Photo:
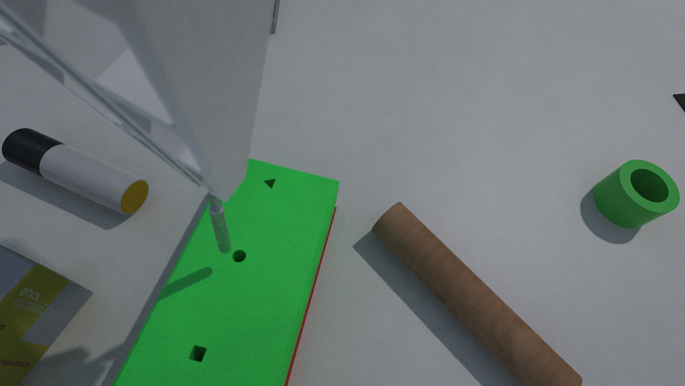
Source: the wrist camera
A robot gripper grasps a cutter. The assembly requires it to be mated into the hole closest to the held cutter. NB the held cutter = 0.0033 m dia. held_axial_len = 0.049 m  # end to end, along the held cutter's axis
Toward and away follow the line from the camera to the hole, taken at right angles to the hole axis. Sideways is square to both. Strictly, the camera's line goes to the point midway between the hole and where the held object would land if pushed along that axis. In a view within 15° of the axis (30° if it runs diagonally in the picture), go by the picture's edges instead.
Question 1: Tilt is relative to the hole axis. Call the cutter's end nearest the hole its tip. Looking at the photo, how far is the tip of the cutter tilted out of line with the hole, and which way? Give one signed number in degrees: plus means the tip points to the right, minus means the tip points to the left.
-2.1°

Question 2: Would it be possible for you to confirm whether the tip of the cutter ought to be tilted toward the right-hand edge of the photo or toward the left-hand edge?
It ought to be tilted toward the right-hand edge.

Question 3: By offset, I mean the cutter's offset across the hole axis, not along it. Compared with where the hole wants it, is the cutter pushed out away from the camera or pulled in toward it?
Pulled in

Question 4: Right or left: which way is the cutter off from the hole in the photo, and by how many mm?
Left, 3 mm

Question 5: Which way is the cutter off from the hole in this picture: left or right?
left

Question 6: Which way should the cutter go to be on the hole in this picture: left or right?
right
